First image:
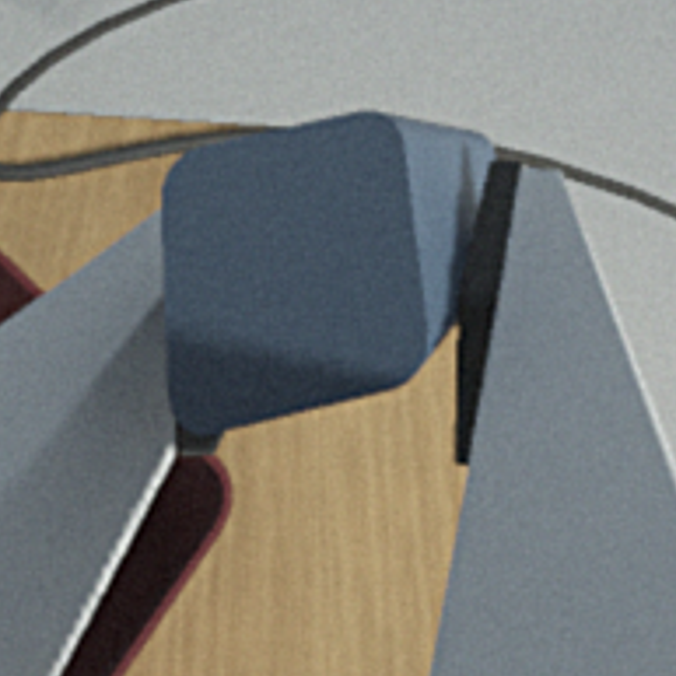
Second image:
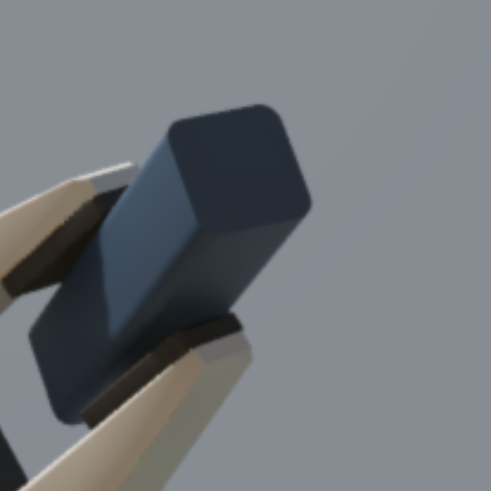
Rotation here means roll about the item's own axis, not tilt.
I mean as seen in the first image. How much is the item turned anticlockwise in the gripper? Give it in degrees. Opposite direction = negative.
13.5
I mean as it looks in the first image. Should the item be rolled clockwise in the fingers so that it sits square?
Yes
